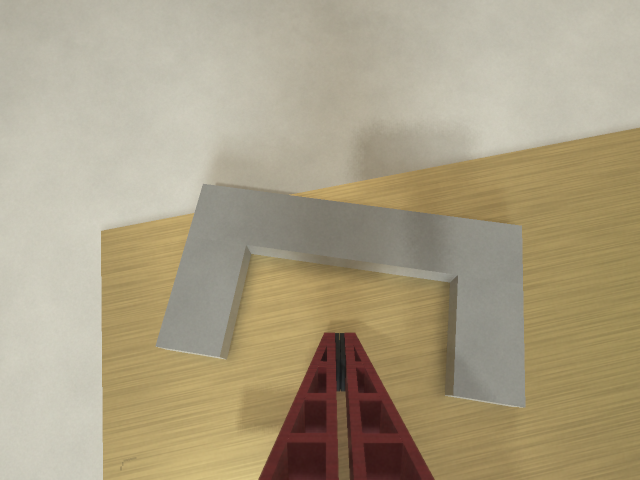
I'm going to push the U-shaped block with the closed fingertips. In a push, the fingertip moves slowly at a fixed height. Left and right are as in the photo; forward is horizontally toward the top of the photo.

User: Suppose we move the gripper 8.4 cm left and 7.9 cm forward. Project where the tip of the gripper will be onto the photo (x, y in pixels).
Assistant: (172, 188)

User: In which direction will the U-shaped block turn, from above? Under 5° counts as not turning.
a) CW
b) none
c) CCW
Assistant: a
